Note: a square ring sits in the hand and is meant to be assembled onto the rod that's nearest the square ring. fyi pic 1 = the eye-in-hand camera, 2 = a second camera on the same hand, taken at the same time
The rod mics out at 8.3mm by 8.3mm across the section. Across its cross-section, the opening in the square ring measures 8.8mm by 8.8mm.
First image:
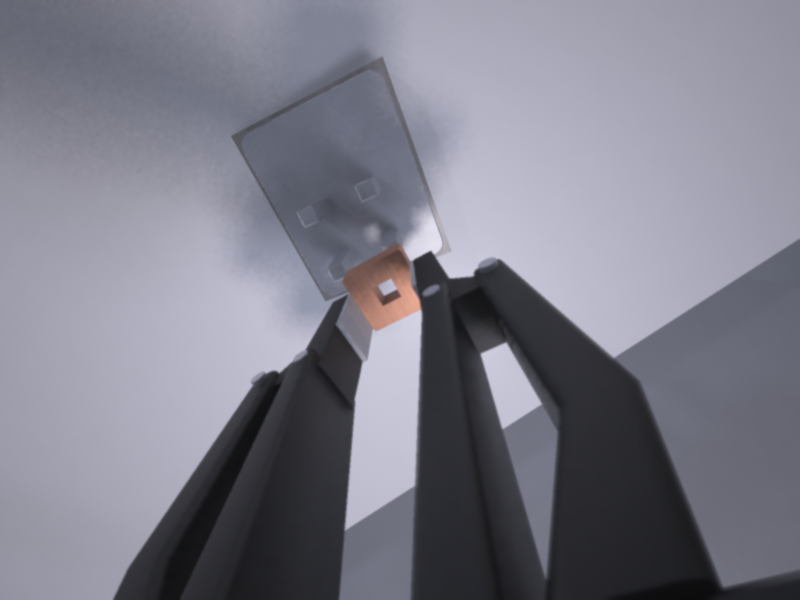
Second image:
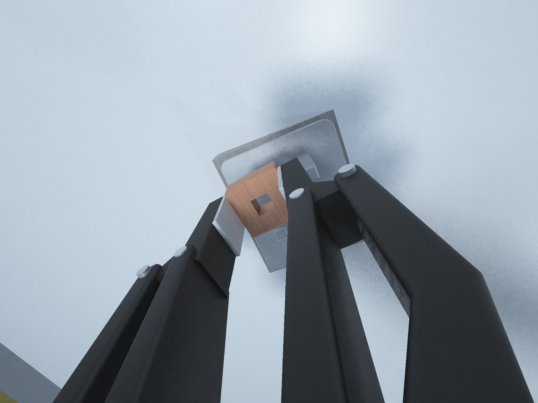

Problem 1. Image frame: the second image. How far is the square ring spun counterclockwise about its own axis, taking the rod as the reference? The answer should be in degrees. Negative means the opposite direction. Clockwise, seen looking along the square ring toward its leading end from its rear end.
6
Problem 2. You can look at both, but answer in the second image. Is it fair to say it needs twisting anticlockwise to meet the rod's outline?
No
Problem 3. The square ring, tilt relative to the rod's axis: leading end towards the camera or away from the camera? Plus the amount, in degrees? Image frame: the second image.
1° towards
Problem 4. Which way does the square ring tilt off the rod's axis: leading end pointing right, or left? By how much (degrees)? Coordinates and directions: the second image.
0°
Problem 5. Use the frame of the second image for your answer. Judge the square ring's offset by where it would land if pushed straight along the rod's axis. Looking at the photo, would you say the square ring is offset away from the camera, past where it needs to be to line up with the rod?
No
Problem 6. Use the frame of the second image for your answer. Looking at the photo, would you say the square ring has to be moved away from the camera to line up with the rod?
Yes
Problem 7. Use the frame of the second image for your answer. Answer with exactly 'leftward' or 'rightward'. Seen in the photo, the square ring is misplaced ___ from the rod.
rightward
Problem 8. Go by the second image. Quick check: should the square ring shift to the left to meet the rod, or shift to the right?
It should shift to the left.
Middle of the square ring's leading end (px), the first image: (387, 283)
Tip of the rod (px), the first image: (392, 250)
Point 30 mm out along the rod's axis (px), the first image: (390, 269)
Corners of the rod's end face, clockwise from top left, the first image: (383, 247), (395, 242), (400, 254), (388, 259)
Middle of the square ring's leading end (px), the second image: (263, 195)
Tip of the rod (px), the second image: (262, 193)
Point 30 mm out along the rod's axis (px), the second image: (260, 215)
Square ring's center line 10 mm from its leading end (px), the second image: (263, 203)
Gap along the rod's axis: 23.9 mm
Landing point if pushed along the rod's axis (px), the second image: (264, 180)
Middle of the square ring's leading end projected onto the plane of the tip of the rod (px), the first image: (389, 266)
